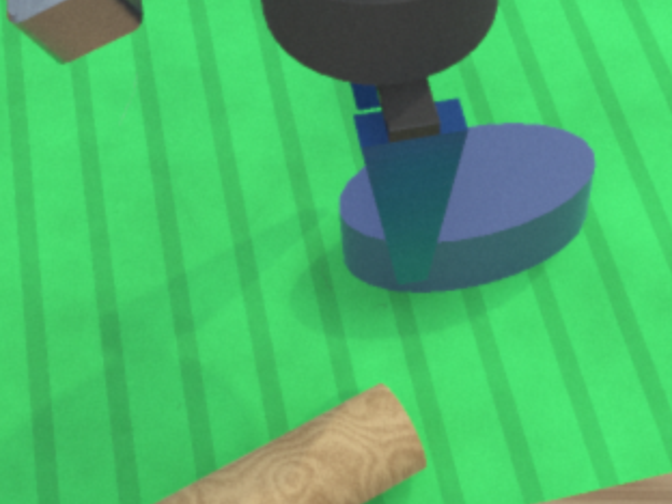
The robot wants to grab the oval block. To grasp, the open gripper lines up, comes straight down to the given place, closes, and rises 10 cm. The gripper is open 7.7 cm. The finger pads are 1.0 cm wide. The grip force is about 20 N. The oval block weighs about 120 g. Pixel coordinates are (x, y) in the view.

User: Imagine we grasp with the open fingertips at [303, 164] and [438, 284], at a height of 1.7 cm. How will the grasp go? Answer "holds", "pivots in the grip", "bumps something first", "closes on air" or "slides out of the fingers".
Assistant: slides out of the fingers
